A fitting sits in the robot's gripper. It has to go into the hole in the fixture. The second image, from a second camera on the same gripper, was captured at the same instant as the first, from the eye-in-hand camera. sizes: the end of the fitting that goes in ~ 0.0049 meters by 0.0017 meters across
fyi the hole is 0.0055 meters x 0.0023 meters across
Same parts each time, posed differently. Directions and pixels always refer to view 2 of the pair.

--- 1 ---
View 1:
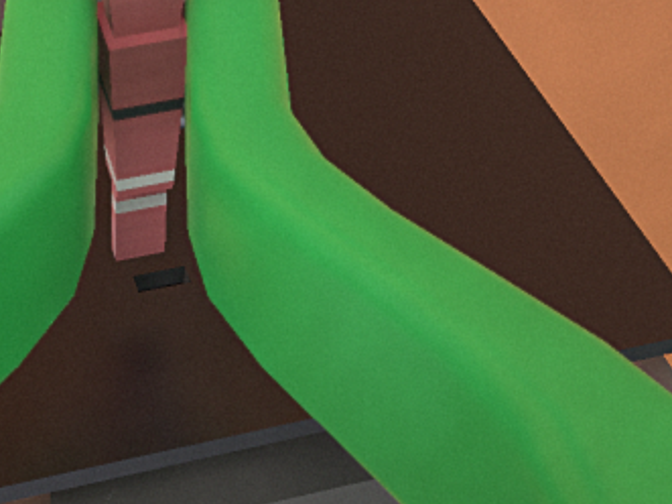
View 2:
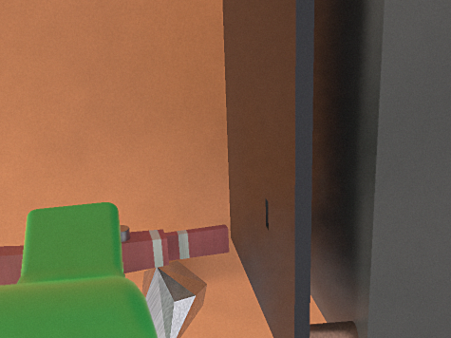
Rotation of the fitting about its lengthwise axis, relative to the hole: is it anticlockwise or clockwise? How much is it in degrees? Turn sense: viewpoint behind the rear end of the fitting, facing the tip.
0.6° clockwise
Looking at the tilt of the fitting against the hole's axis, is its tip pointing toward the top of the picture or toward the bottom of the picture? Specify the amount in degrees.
2.6° up

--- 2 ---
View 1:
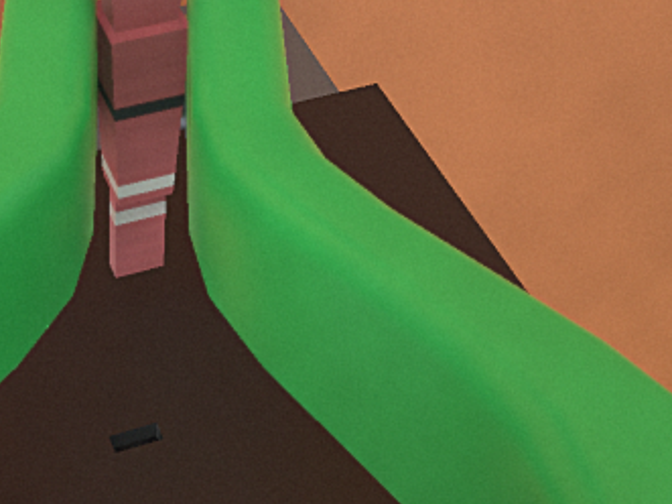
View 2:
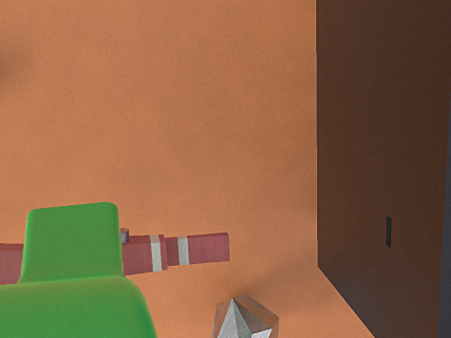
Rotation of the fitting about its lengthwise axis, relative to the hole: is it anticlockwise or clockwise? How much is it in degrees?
0.0°
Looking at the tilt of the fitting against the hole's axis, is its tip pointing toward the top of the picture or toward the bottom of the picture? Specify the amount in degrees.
0.4° down
